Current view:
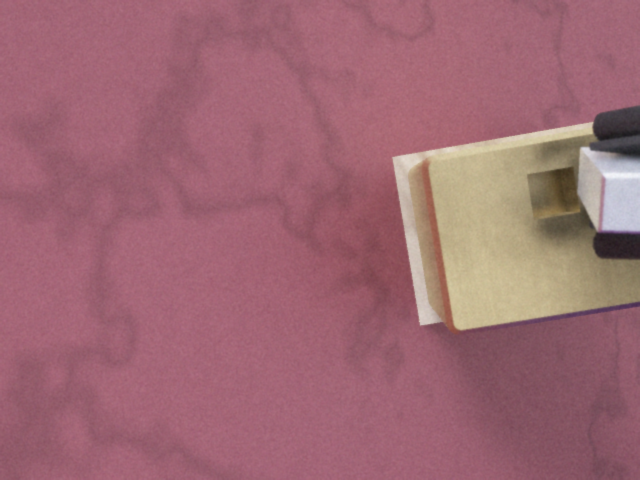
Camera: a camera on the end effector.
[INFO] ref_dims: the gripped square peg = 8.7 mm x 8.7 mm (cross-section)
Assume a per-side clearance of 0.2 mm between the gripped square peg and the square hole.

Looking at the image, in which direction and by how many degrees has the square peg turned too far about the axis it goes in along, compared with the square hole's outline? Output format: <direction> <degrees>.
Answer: clockwise 9.7
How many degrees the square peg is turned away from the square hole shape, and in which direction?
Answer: 9.7° clockwise
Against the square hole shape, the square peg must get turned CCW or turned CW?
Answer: CCW
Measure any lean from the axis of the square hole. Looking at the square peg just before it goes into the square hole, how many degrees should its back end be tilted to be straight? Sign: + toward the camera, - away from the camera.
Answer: -14.5°
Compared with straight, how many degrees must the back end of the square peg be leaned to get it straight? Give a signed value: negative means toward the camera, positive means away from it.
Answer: +14.5°
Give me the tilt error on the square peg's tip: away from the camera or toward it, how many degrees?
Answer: Away from the camera, 14.5°
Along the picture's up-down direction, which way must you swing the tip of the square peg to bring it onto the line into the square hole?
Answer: Downward
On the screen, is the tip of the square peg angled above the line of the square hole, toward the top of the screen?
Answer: Yes
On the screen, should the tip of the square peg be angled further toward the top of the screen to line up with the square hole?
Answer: No
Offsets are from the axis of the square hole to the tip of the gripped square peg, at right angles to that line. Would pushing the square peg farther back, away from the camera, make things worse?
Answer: Yes
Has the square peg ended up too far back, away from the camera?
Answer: Yes
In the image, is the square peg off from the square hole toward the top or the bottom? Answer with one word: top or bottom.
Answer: top
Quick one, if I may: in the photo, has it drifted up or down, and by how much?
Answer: Up, 3 mm
